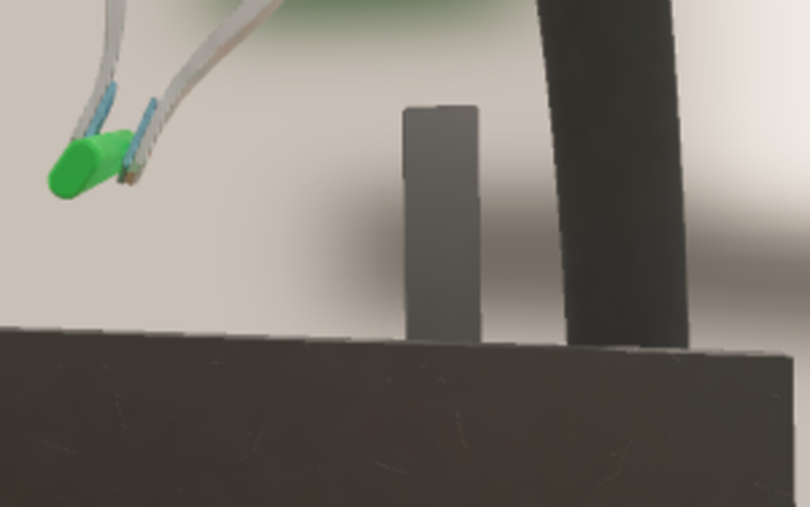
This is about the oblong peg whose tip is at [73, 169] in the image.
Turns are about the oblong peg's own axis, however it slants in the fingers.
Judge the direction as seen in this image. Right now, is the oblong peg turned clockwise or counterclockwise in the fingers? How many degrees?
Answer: clockwise, 12 degrees
